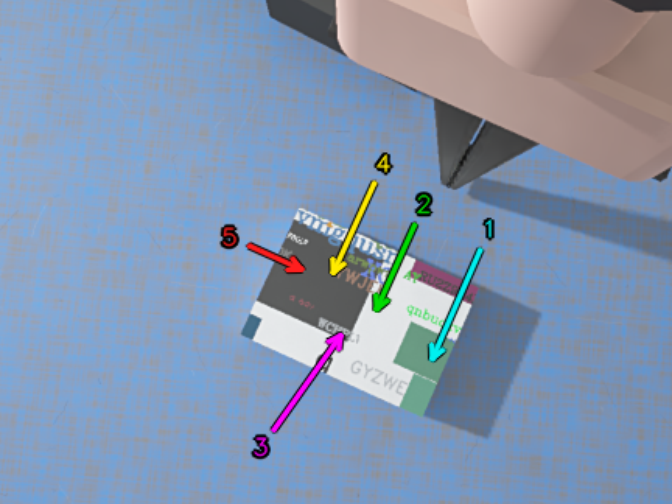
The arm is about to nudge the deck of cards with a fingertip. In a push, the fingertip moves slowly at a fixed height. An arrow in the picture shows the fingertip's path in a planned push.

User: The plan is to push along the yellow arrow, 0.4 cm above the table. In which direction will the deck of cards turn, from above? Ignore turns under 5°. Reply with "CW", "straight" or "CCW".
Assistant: CCW
